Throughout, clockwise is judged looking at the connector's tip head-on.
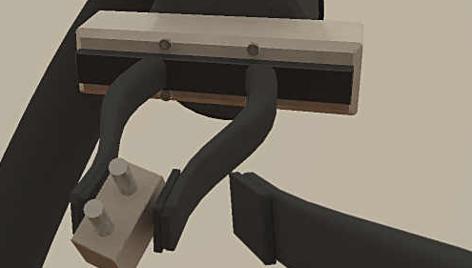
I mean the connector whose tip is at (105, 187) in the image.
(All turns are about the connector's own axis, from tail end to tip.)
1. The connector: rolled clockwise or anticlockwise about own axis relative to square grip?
clockwise
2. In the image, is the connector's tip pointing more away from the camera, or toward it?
toward
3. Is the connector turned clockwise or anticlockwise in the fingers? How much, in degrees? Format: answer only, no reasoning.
clockwise, 16°
